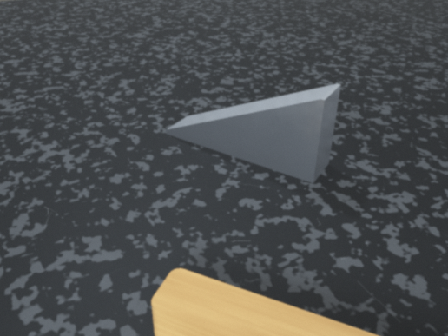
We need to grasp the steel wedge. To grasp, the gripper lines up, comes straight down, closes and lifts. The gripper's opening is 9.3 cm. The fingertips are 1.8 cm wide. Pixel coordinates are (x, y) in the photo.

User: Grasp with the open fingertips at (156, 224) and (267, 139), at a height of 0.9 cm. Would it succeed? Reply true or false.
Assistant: false
